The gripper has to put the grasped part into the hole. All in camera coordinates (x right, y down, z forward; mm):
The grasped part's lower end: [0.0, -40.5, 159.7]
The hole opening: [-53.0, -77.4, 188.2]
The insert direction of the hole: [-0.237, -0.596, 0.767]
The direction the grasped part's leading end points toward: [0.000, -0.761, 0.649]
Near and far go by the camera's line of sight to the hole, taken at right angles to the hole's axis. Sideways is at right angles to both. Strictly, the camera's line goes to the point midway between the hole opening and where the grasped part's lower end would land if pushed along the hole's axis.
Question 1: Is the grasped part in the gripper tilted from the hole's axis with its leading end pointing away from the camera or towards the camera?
Towards
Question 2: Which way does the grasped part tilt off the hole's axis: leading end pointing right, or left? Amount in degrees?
16° right
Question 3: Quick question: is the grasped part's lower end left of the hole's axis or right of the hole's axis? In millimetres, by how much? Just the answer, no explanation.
36.6 mm right
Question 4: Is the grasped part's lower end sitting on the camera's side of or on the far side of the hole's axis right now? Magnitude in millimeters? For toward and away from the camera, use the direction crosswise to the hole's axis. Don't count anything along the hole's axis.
21.4 mm to the far side
